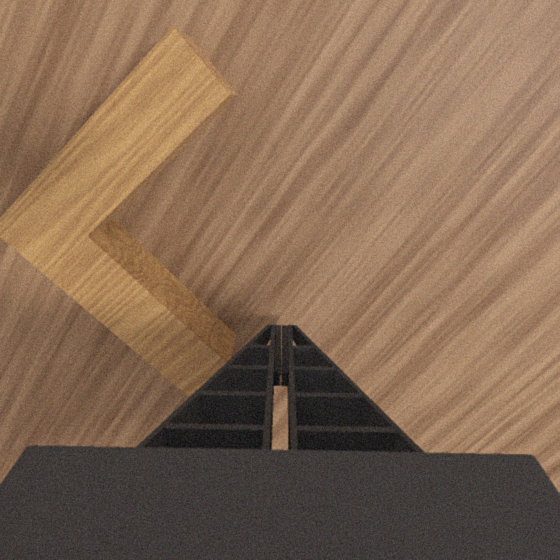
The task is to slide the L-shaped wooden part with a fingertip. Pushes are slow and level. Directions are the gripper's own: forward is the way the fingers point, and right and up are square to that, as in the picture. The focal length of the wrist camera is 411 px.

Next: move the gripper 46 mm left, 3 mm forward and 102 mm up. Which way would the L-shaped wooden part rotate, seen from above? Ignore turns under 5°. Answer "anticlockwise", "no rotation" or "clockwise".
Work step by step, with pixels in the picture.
The push goes from (281, 331) to (120, 13).
In the picture, it goes mostly up.
The center of mass is at (132, 231).
The push's line passes right of the center of mass.
Pushing up, right of the center of mass, turns it counterclockwise.
Answer: anticlockwise
